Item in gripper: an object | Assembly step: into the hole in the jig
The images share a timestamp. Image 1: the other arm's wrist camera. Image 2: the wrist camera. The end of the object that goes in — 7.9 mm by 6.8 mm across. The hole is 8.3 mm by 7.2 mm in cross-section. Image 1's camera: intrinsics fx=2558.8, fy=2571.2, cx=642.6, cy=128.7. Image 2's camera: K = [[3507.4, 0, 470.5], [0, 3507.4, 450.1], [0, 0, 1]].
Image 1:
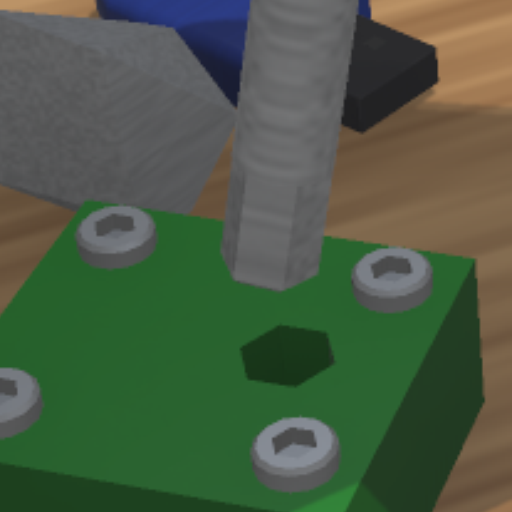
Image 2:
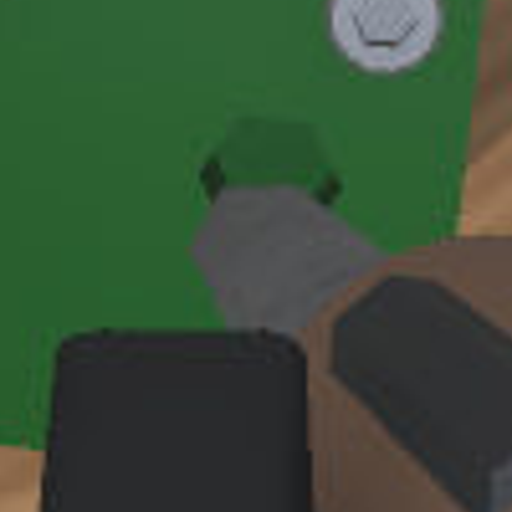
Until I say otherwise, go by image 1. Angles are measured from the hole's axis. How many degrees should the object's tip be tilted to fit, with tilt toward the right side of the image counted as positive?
12°
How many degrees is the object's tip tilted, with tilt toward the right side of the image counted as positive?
-12°
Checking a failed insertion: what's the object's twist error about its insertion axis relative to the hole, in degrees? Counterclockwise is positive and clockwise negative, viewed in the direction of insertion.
7°
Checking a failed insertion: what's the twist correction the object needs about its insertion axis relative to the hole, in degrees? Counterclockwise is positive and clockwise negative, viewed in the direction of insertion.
-7°
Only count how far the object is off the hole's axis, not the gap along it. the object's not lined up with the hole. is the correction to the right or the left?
to the right
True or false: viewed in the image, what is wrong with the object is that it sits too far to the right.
False
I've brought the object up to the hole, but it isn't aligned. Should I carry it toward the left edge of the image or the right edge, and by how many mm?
The right edge, 1 mm
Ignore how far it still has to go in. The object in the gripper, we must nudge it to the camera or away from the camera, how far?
Away from the camera, 1 mm.
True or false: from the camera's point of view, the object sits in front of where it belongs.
True
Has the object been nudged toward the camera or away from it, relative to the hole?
Toward it
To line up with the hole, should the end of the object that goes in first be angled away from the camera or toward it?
away
